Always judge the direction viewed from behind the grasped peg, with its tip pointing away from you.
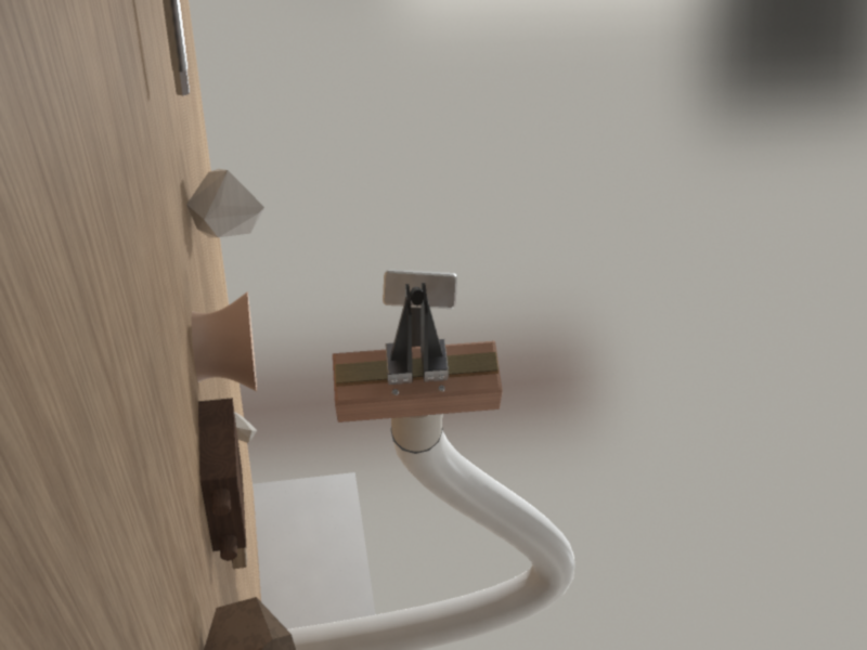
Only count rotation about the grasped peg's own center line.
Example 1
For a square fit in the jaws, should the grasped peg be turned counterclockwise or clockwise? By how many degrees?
17.4 degrees clockwise
